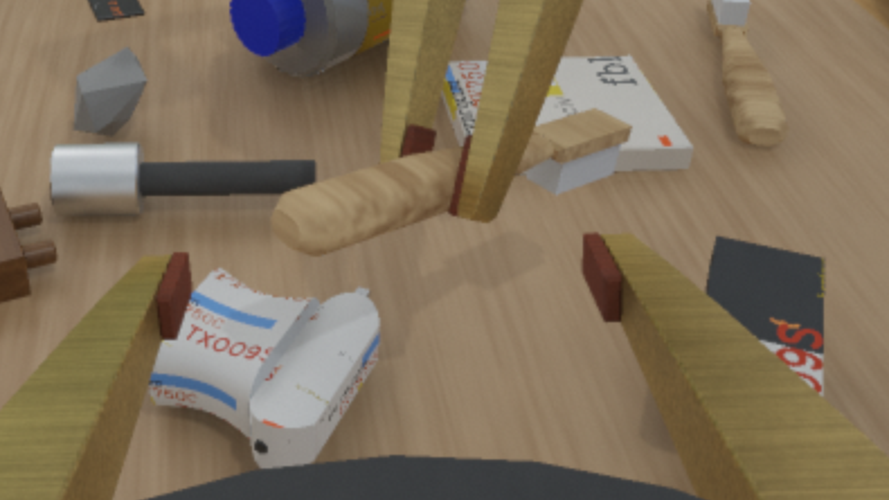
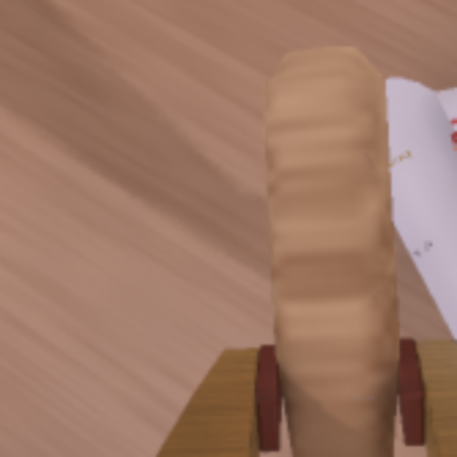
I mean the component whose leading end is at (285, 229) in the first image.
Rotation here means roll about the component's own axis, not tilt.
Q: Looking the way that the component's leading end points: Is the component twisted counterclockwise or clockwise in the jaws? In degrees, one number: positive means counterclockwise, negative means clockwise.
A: 17

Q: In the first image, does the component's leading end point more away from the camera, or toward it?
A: Toward
